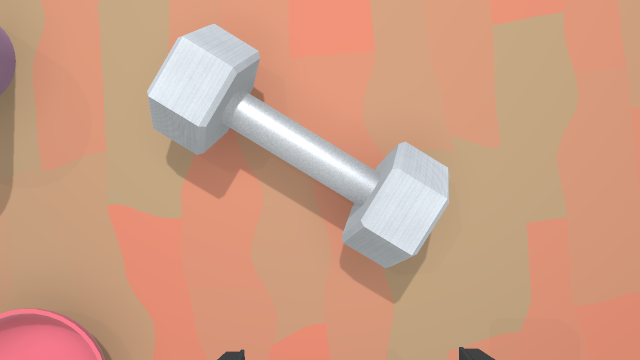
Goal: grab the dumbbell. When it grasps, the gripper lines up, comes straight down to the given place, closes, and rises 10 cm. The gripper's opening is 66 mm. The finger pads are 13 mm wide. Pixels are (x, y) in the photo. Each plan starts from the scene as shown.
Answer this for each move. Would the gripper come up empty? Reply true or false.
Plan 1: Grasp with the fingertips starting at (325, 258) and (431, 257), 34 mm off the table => true
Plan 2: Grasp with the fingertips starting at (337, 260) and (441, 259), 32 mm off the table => true
